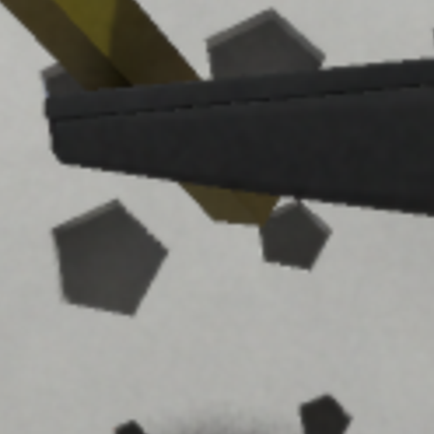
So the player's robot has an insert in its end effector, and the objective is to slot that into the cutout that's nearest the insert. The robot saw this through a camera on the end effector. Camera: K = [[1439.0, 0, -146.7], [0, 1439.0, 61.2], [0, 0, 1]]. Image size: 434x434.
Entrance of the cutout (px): (292, 235)
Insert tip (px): (246, 191)
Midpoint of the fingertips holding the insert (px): (60, 23)
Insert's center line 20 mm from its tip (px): (161, 97)
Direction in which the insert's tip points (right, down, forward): [0.55, 0.46, 0.70]
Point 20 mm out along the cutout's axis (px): (294, 205)
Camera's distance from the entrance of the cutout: 19.1 cm
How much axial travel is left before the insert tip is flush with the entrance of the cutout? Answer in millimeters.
Hard to tell from nearly end-on: roughly 37 to 57 mm. A side view would settle it.
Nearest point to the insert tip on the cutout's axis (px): (301, 141)
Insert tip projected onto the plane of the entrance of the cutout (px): (251, 273)
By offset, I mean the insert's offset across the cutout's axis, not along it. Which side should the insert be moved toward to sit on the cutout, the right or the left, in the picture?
right
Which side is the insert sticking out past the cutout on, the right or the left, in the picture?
left
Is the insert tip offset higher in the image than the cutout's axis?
No
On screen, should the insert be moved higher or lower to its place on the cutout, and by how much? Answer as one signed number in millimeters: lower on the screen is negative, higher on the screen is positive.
+4.5 mm
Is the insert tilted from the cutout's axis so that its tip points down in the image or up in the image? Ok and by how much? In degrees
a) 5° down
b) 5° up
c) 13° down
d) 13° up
c
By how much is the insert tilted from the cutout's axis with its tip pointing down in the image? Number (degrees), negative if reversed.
13
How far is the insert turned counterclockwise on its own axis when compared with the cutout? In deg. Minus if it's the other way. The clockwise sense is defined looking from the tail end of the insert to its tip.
-2
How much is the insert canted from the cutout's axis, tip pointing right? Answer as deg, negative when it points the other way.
18
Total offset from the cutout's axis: 6.9 mm
